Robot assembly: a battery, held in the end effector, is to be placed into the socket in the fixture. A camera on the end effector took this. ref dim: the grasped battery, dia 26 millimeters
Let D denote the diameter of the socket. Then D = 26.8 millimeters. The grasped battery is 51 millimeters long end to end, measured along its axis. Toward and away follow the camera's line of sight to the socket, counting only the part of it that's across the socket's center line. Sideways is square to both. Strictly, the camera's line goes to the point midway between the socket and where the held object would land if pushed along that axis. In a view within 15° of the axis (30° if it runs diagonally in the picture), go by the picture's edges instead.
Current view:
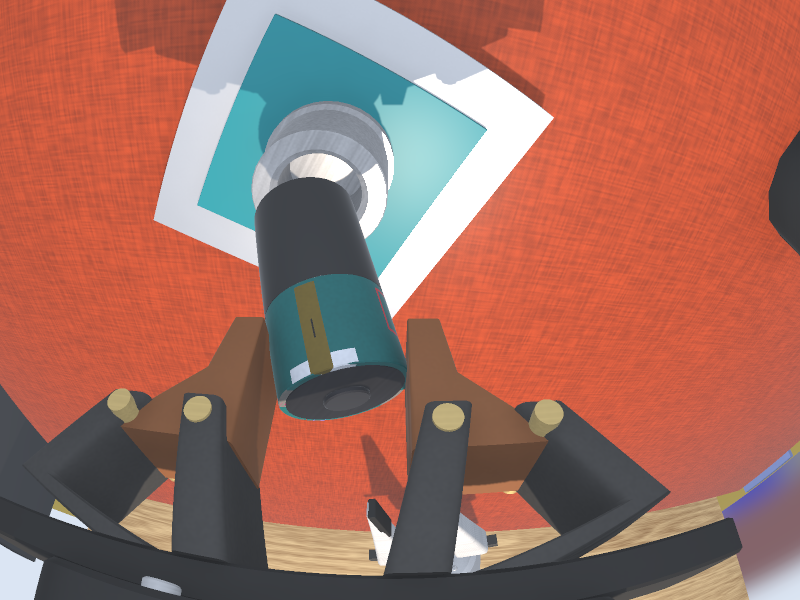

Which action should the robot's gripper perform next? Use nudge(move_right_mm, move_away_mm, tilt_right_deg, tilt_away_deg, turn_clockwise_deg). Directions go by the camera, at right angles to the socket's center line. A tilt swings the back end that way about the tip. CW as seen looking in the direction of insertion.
nudge(1.8, 4.2, -20, -8, 0)
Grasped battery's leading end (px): [304, 216]
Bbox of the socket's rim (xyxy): [275, 156, 361, 233]
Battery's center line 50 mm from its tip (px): [346, 395]
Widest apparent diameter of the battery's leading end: 100 px
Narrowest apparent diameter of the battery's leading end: 73 px
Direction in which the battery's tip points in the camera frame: [-0.29, -0.80, 0.53]
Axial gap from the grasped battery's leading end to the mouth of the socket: 20.5 mm
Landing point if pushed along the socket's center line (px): [316, 182]
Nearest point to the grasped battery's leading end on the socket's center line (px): [306, 231]
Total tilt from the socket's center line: 21.8°
